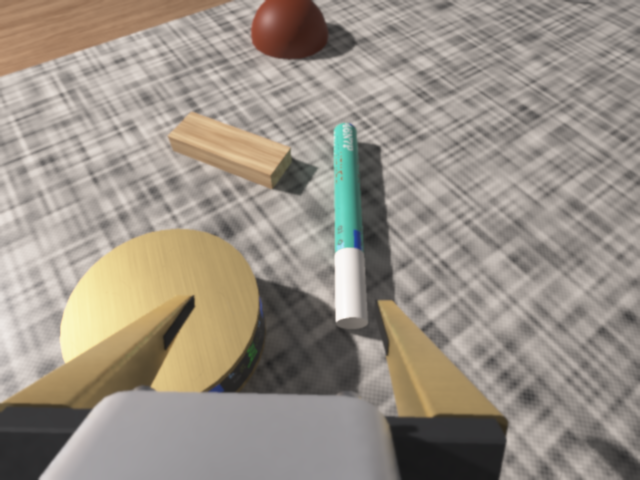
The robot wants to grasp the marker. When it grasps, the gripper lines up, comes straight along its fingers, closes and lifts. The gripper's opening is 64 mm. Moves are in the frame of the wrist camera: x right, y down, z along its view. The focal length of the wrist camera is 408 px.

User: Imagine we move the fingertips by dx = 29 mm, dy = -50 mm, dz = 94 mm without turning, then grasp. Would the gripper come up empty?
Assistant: Yes

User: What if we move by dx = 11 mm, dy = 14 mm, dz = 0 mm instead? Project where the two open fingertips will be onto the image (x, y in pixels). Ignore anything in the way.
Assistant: [226, 340] and [406, 345]
